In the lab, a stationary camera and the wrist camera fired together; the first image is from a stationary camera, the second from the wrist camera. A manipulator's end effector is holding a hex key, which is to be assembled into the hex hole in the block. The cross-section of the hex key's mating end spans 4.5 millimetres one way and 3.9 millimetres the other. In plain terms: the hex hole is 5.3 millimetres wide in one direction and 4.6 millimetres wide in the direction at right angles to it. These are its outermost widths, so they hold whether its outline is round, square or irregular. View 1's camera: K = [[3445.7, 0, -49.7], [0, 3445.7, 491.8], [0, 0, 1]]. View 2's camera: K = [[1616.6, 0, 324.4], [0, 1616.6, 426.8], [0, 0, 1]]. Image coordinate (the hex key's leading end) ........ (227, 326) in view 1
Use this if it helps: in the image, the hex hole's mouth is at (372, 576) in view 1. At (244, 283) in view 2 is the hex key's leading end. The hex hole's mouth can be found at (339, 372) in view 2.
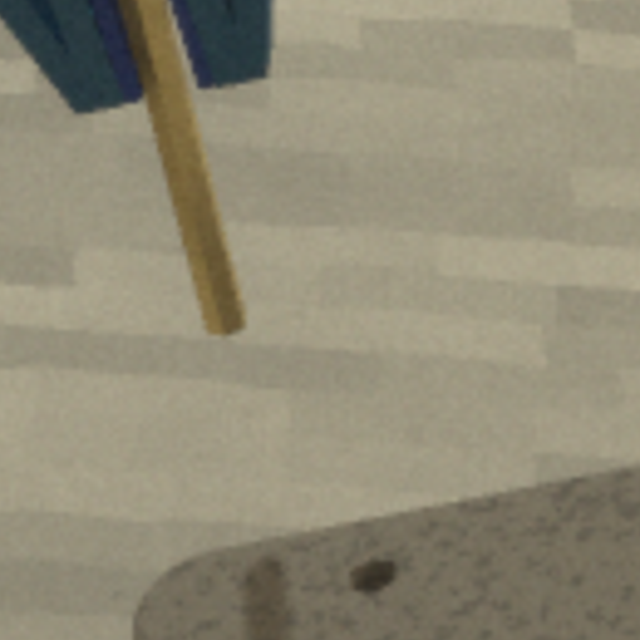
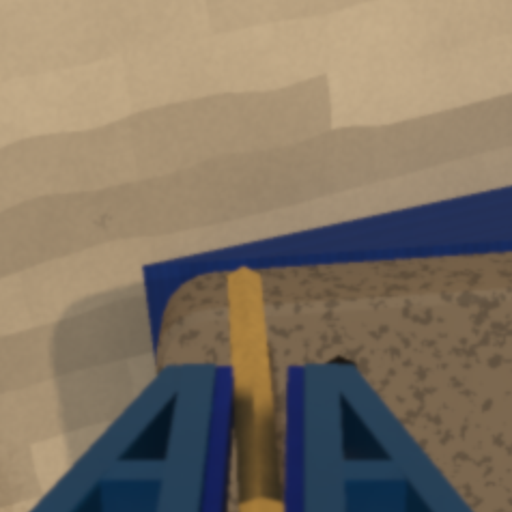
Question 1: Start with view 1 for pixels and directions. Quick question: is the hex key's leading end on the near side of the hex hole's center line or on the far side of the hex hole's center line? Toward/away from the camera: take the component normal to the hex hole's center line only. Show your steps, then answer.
View 1: tip at (227, 326), hex hole at (372, 576)
View 2: tip at (244, 283), hex hole at (339, 372)
Let g be the gap along the axis, d the offset away from view 1's camera, and s the offset to the right in view 1
s ≈ -5.8 mm
In view 1 it looks 28.1 mm out along the axis: 0.78 g + 0.62 d + 0.01 s = 28.1
In view 2 it looks -11.1 mm out along the axis: 0.45 g - 0.87 d - 0.2 s = -11.1
Solving: g = 17.6 mm, d = 23.2 mm
Answer: far side
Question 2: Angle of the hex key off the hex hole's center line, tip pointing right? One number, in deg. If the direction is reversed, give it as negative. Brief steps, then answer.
Tip at (227, 326)
30 mm back along its center line: (161, 73)
If it were straight, that would be at (143, 77)
The difference has a component of 18.9 px right
At about 10.59 px/mm, that's 18.9 / 10.59 = 1.8 mm
Its rear end leans asin(1.8 / 30) = 3° that way, so its tip points left
Answer: -3
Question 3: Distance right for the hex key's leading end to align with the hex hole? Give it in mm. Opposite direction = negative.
5.8
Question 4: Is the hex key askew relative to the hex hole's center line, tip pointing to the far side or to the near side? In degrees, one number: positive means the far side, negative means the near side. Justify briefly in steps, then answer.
If it were straight, the hex key would be seen about 56° from end-on
It's seen about 55° from end-on
Its rear end leans 56 - 55 = 1° to the near side, so its tip points to the far side
Answer: 1
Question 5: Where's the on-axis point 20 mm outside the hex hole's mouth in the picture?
(321, 417)
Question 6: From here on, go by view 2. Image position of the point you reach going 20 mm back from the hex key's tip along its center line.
(249, 358)
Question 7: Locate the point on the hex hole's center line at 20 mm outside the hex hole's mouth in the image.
(342, 446)
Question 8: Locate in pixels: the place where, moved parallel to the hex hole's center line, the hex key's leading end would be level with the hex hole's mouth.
(248, 227)
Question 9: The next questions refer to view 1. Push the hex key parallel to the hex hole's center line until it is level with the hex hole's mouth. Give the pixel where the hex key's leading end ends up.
(272, 460)
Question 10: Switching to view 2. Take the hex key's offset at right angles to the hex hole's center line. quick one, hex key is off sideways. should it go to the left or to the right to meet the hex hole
to the right
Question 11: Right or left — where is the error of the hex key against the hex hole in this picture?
Left
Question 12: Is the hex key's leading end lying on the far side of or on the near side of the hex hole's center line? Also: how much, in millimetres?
20.7 mm to the near side
